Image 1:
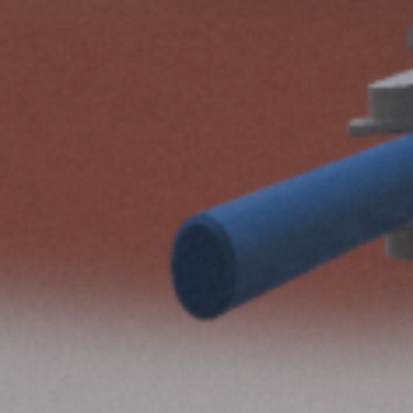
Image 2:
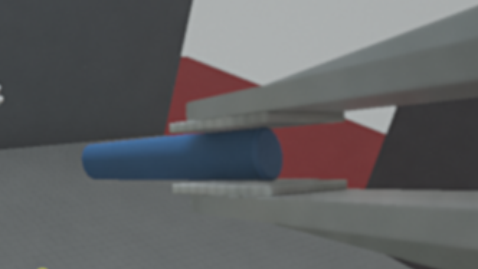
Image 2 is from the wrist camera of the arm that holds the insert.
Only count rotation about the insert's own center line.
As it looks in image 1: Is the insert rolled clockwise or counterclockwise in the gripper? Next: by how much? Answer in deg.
Clockwise, 16 deg

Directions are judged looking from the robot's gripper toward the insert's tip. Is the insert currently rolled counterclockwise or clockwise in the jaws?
Counterclockwise

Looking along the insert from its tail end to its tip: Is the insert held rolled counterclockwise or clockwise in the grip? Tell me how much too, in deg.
Counterclockwise, 16 deg

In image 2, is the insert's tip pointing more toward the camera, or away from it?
Away
